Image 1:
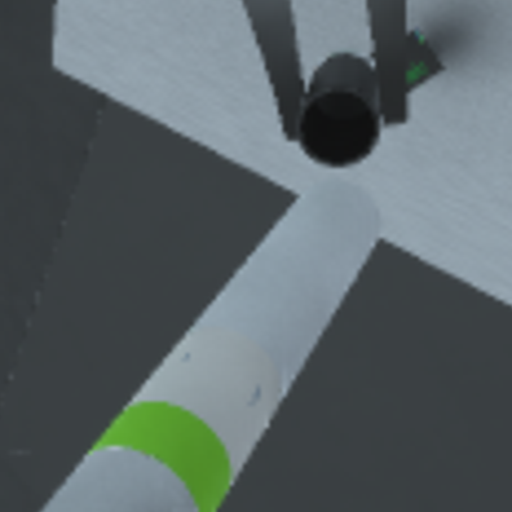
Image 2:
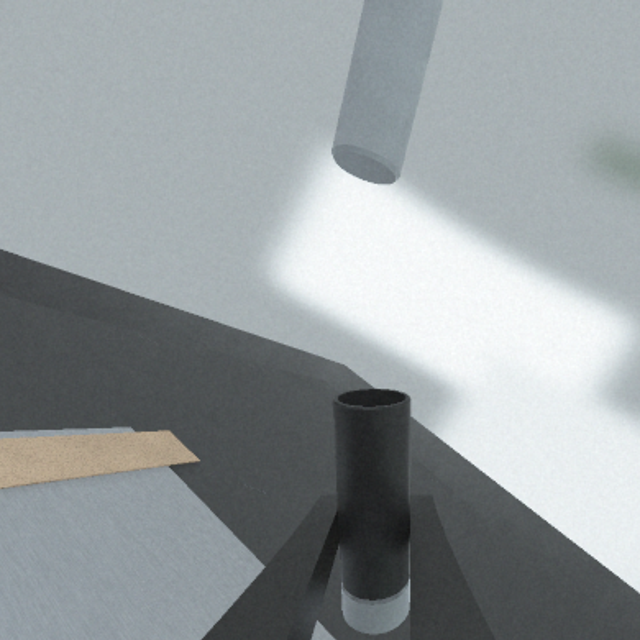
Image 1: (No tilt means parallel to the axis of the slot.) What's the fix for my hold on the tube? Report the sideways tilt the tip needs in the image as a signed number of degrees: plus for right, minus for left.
-13°
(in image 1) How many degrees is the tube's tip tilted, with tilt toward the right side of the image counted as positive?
13°
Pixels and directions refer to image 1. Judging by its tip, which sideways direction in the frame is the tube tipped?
Right
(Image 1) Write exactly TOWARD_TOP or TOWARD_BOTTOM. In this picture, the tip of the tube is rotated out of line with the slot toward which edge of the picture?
TOWARD_TOP
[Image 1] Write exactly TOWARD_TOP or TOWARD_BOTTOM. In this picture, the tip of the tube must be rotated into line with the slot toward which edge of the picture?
TOWARD_BOTTOM
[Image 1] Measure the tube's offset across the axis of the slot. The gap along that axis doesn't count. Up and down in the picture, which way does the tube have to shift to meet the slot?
Up
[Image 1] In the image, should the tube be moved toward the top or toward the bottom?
Top
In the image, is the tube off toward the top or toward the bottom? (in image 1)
Bottom
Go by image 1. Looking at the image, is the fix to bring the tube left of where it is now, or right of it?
The fix is to bring it left.
